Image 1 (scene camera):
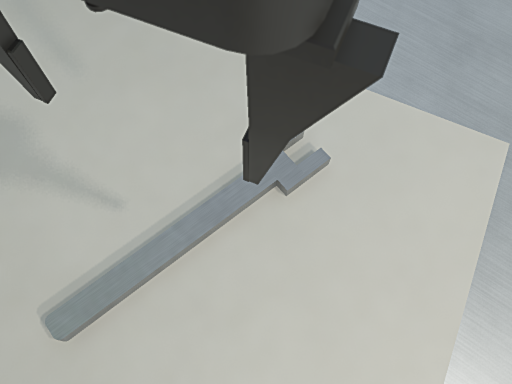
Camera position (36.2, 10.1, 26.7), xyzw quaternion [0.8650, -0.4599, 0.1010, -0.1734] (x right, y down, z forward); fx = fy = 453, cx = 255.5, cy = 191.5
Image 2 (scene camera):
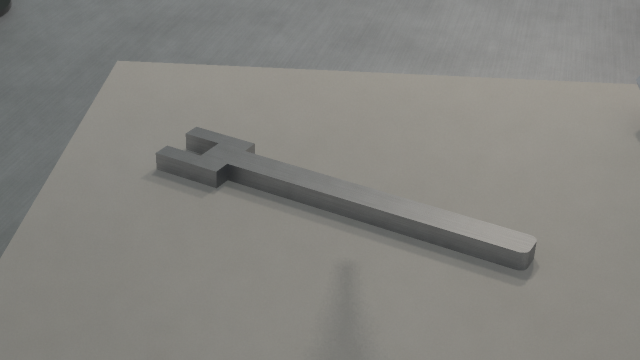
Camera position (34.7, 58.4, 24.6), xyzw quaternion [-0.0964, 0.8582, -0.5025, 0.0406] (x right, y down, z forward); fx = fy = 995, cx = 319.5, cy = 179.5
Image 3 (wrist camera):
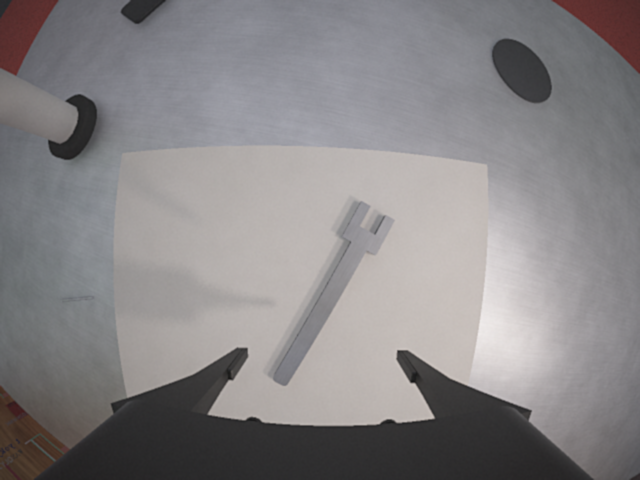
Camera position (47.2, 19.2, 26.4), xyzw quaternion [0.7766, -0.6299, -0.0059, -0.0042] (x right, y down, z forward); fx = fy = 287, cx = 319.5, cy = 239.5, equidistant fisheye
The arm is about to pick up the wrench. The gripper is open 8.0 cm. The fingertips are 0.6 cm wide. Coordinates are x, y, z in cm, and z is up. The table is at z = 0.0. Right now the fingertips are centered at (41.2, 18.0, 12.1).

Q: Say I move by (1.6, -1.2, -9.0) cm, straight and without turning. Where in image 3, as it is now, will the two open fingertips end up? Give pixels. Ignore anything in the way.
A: (292, 297) and (388, 298)

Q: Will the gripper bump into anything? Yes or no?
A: No

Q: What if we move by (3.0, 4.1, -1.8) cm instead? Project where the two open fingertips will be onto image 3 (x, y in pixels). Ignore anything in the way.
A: (200, 277) and (333, 282)

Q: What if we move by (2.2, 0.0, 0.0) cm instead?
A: (254, 315) and (406, 316)

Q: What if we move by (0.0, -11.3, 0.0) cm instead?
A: (443, 384) and (542, 364)

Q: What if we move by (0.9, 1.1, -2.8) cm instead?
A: (244, 318) and (372, 321)

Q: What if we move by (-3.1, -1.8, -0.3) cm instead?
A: (272, 402) and (408, 402)

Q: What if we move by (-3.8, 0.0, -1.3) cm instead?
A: (246, 395) and (374, 399)

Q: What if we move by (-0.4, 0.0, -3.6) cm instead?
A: (260, 336) and (381, 338)

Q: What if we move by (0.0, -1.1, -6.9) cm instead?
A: (285, 322) and (388, 322)
